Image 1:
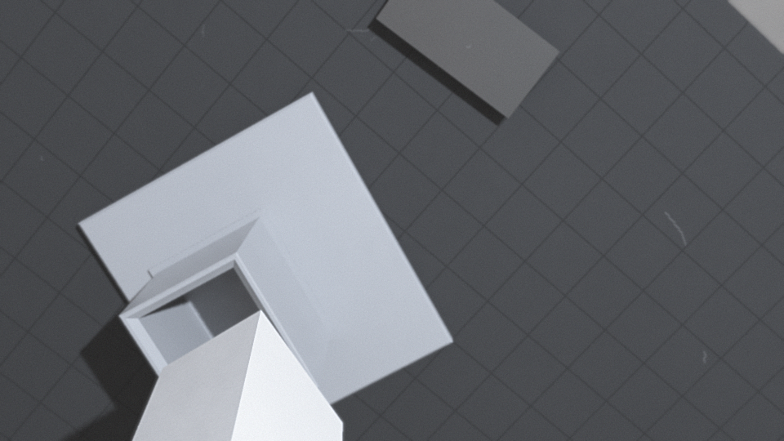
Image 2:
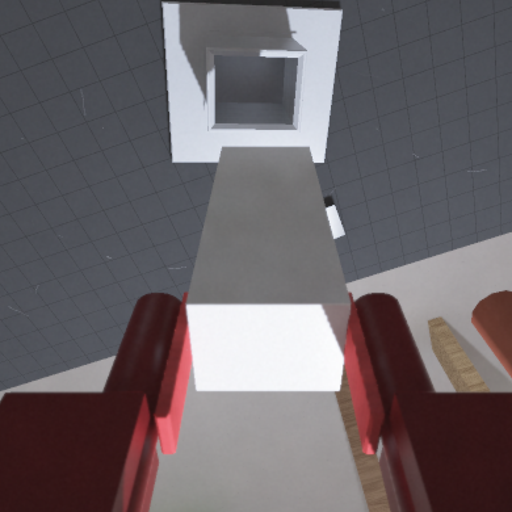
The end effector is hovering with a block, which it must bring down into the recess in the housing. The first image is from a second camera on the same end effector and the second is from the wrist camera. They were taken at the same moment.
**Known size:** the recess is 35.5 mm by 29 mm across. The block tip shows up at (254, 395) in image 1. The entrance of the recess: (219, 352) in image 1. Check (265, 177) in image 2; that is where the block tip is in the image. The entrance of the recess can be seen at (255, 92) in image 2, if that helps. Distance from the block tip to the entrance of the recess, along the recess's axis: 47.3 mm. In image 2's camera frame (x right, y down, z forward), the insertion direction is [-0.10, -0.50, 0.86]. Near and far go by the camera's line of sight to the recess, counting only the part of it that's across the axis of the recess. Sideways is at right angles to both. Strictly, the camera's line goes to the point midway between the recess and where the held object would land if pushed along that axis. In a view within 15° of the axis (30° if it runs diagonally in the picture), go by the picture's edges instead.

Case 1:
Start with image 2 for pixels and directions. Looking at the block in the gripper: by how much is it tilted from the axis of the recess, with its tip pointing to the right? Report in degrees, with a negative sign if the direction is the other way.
5

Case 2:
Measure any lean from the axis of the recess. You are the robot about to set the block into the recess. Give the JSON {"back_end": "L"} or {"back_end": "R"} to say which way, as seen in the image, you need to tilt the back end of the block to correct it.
{"back_end": "R"}

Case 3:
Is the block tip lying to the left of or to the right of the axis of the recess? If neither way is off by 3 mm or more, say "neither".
left

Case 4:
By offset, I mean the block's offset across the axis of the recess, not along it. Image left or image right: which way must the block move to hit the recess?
Image right

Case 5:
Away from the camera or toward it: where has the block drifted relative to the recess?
Away from it

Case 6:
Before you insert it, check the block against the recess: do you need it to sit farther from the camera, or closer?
Closer

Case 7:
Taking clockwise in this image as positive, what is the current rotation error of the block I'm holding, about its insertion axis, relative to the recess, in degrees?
-3°

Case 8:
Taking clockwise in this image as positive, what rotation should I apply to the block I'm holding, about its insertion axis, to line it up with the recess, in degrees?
+3°
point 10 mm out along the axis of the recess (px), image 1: (211, 367)
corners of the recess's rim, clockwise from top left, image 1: (135, 321), (231, 269), (302, 383), (207, 432)
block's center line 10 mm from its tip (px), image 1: (249, 420)
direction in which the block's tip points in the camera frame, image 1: [-0.05, -0.31, 0.95]
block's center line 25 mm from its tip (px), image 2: (266, 210)
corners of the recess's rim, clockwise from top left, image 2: (214, 56), (299, 58), (293, 125), (214, 124)
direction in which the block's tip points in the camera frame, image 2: [0.00, -0.50, 0.86]
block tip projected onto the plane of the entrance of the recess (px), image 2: (254, 135)
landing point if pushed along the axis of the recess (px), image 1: (282, 318)
